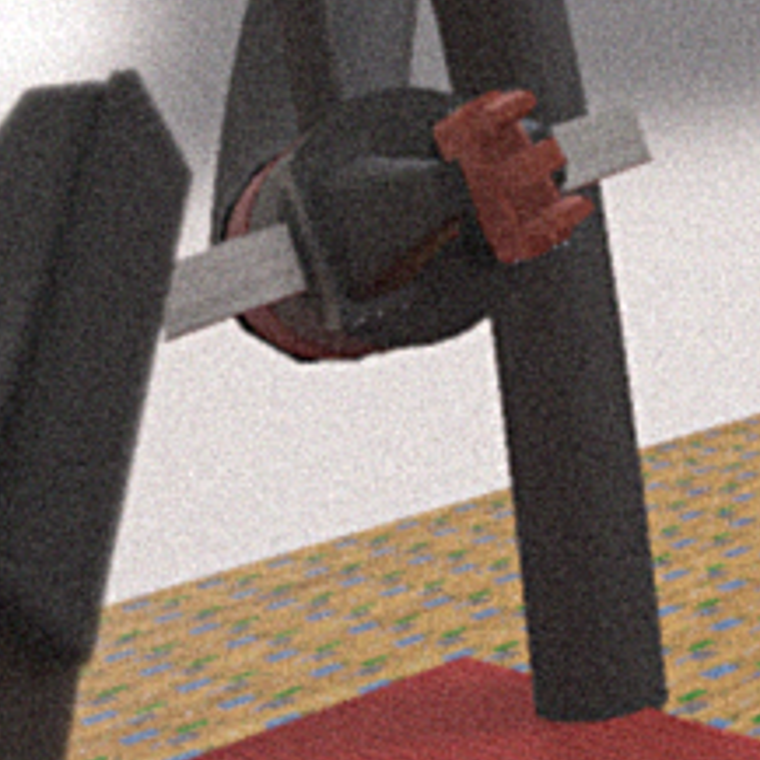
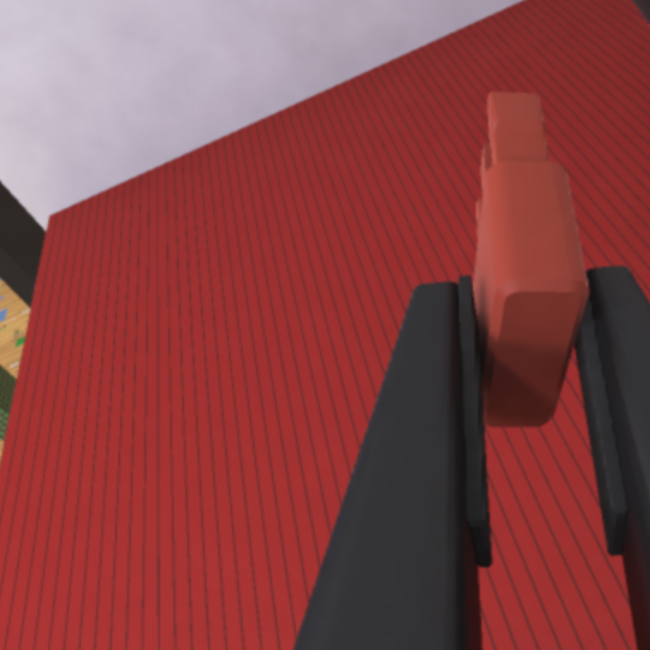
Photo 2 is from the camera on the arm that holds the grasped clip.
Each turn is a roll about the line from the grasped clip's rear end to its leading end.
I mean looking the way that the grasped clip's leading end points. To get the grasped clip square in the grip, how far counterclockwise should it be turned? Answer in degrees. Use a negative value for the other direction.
9
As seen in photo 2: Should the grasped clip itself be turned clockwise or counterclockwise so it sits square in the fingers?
Counterclockwise
